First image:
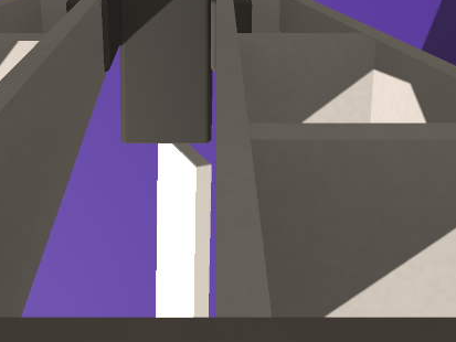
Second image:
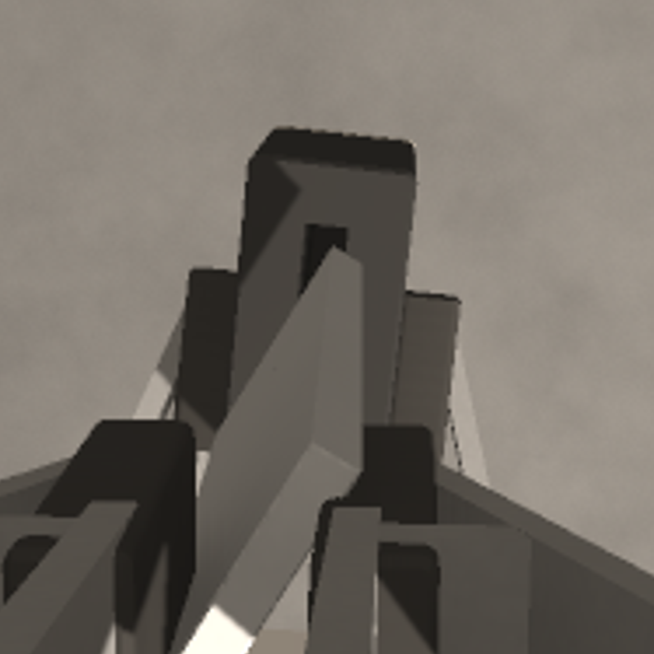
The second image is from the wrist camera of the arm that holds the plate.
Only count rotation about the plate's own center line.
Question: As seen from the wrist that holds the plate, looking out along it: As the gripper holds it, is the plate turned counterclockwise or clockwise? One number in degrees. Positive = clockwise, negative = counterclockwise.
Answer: 30.9

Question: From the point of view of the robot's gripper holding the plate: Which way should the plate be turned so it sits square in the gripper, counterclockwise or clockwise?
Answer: counterclockwise

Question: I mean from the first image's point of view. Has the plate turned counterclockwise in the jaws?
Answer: yes
